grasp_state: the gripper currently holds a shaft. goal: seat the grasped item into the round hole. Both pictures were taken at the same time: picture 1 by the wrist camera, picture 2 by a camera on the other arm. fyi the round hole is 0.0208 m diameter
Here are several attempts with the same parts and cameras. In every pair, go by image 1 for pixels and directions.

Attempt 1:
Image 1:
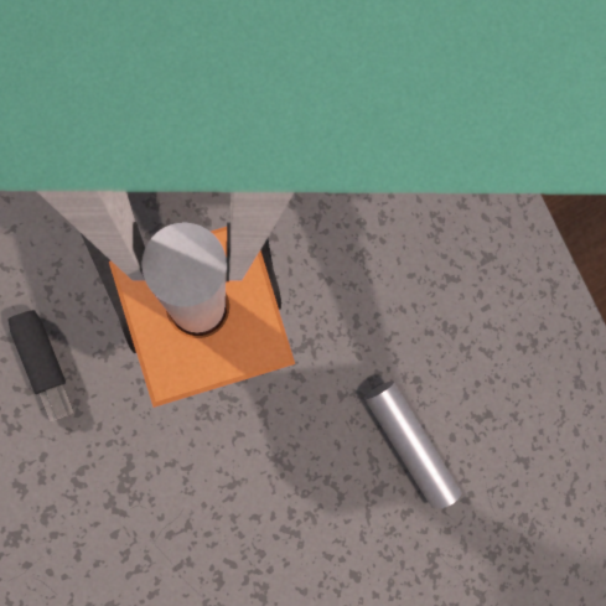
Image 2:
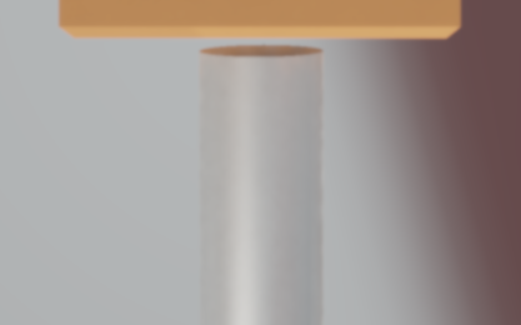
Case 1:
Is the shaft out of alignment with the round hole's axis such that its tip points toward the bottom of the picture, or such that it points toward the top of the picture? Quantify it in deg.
0°
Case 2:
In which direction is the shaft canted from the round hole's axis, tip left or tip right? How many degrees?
0°
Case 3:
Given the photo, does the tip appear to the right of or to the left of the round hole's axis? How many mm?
0 mm
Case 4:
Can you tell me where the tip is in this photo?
x=197, y=305
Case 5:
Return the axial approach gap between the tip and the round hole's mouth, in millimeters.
4 mm

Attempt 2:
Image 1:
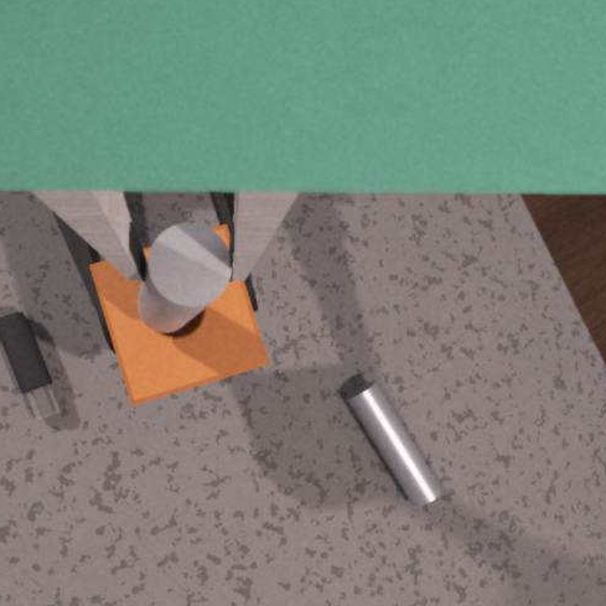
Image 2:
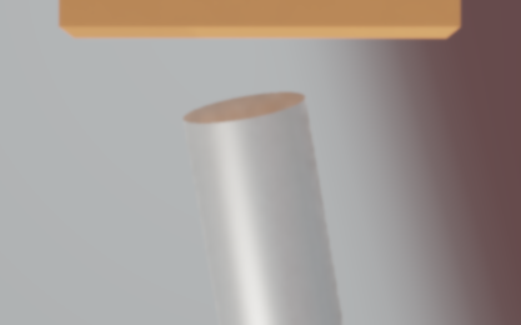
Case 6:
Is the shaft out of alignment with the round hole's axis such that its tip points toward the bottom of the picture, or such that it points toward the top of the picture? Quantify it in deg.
0°
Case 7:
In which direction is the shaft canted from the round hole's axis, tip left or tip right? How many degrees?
Left, 10°
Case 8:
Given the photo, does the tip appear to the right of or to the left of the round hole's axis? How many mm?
Left, 3 mm
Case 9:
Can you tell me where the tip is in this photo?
x=164, y=305
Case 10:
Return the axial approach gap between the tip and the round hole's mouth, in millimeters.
13 mm
